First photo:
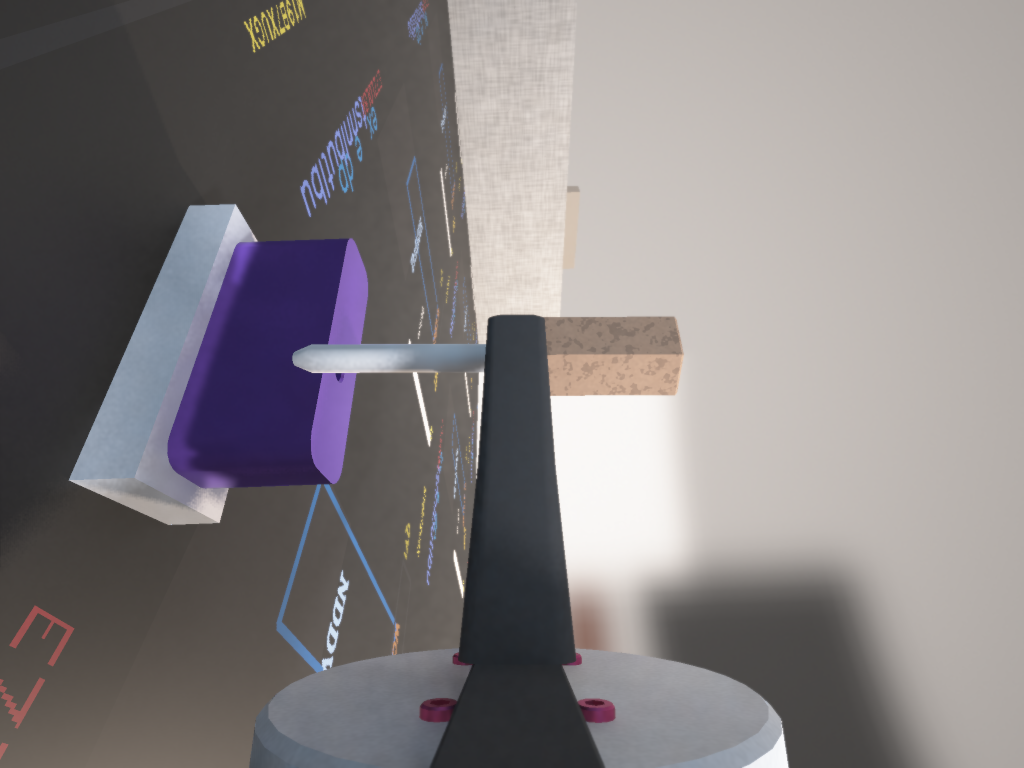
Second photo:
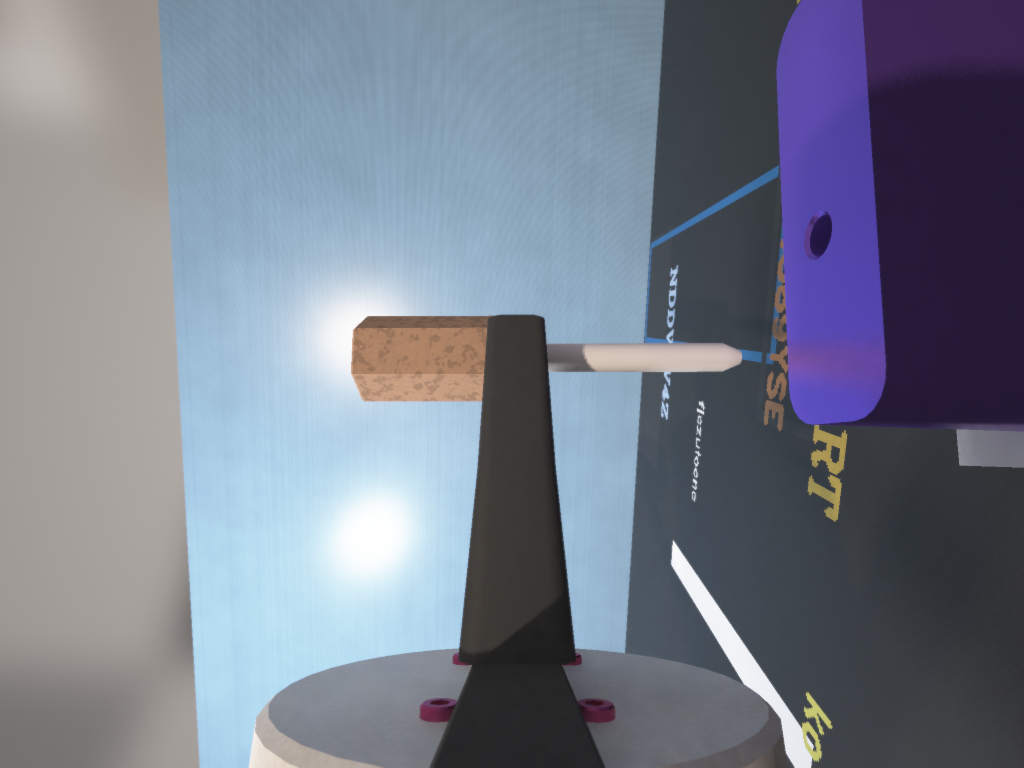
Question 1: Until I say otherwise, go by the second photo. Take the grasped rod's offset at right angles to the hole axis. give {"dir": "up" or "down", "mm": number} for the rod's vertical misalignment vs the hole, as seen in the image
{"dir": "down", "mm": 20.3}
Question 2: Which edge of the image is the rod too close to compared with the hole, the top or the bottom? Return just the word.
bottom
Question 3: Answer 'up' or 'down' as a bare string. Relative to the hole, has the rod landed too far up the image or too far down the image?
down
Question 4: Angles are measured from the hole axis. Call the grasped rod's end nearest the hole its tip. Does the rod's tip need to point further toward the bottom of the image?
Yes
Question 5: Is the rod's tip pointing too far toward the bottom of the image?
No
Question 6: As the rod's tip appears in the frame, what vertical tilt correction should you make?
Tip tilted down
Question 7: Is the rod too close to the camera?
No.
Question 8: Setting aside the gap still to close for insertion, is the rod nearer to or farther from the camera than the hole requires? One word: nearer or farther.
farther
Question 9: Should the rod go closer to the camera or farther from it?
Closer
